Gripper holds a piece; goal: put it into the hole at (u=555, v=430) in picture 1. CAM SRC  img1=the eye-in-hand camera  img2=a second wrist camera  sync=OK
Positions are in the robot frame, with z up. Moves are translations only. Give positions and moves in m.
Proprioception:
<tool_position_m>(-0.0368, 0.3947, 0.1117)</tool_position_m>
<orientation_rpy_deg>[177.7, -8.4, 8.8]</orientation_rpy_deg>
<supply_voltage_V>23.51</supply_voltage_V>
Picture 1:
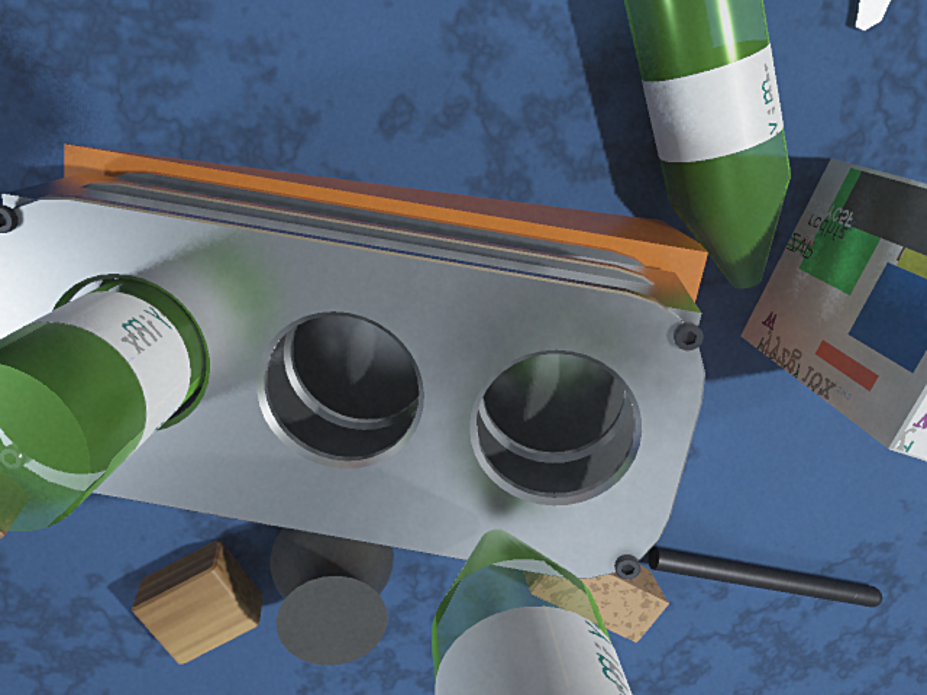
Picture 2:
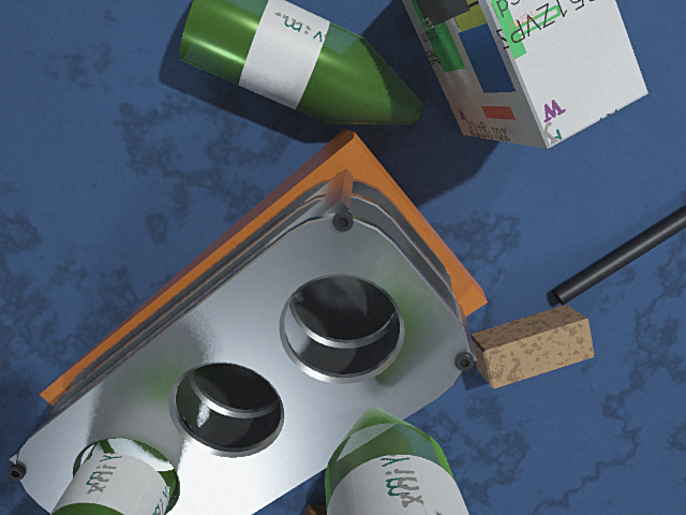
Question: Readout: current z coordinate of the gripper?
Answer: 0.1117 m
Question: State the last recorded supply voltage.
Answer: 23.51 V
